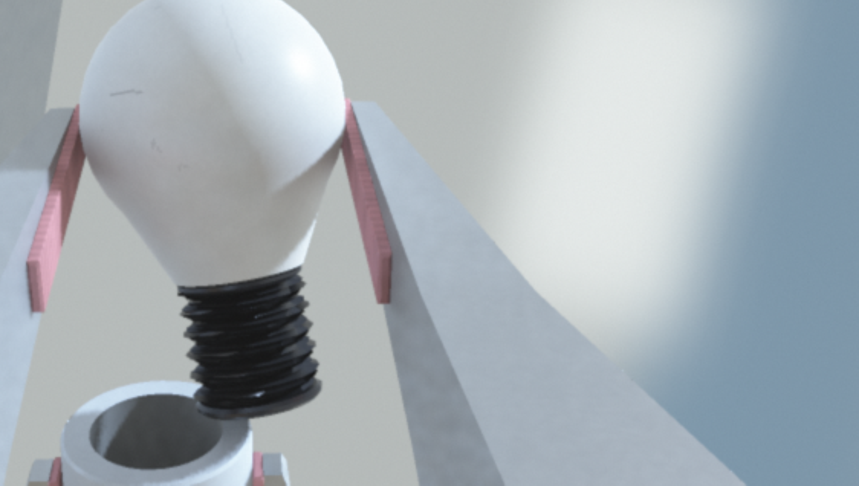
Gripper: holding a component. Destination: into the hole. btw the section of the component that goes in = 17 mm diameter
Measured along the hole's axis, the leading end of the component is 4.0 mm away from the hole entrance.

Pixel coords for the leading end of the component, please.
(259, 400)

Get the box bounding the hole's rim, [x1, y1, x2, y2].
[89, 393, 222, 469]

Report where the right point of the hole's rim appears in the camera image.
(223, 426)

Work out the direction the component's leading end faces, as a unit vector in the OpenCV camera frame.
[0.16, 0.99, 0.01]

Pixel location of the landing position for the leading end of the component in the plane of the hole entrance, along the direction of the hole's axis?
(260, 427)

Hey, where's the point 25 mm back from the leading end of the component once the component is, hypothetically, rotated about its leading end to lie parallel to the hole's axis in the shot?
(257, 221)

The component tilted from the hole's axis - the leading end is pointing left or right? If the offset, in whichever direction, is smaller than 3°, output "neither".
right

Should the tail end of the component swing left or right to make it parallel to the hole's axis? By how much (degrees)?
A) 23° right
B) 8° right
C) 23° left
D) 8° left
B

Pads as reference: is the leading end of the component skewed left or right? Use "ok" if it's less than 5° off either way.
right

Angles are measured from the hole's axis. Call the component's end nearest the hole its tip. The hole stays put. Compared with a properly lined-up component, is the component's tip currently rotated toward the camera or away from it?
The tip is rotated 17° toward the camera.

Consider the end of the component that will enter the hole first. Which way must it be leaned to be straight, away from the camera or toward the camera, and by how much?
Away from the camera, 17°
